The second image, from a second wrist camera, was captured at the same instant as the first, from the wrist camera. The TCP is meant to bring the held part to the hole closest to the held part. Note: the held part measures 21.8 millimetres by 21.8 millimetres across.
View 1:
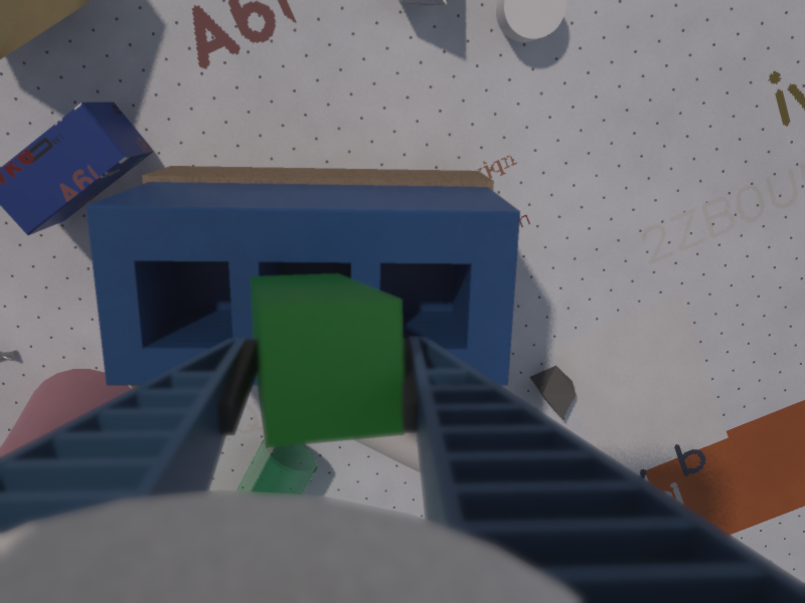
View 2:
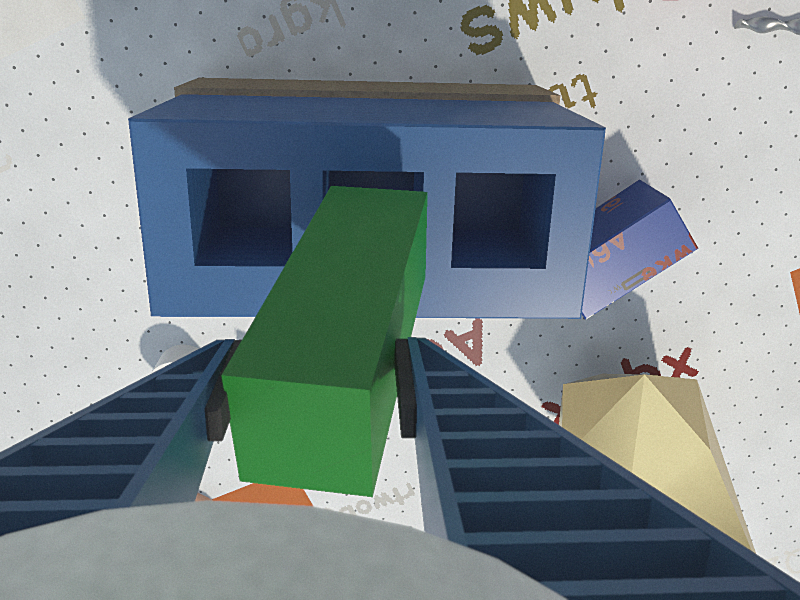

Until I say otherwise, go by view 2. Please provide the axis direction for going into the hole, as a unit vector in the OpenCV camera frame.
[-0.04, -0.37, 0.93]
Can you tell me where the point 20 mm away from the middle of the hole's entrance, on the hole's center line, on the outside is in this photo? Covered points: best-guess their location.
(373, 245)
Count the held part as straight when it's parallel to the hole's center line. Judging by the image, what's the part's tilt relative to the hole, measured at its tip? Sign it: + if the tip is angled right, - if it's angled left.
12°
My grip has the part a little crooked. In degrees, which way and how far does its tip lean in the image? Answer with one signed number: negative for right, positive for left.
-12°
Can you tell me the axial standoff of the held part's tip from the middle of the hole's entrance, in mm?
10 mm
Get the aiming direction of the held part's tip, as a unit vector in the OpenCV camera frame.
[0.15, -0.53, 0.83]
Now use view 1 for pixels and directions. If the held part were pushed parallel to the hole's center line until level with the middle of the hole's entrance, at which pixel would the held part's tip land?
(300, 306)
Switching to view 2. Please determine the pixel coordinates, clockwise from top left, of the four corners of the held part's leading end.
(331, 185), (427, 191), (425, 276), (335, 269)
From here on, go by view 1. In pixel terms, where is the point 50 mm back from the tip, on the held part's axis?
(320, 352)
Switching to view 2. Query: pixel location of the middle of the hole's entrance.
(372, 220)
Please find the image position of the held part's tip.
(379, 232)
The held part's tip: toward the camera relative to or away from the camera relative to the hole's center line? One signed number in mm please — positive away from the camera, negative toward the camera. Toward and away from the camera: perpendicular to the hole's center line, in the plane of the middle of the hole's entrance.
0
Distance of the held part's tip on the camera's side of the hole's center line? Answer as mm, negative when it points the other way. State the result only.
0
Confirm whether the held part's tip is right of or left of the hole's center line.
Right
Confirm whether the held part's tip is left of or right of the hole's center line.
Right
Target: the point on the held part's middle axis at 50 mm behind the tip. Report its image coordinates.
(328, 364)
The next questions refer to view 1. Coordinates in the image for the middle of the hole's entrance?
(305, 306)
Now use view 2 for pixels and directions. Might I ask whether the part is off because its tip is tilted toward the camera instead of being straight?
Yes
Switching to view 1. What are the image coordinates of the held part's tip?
(296, 318)
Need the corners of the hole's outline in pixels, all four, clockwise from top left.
(258, 261), (351, 262), (351, 348), (261, 348)
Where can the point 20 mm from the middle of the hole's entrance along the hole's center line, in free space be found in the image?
(298, 331)
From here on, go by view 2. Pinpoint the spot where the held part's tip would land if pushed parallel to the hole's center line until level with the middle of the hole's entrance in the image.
(378, 220)
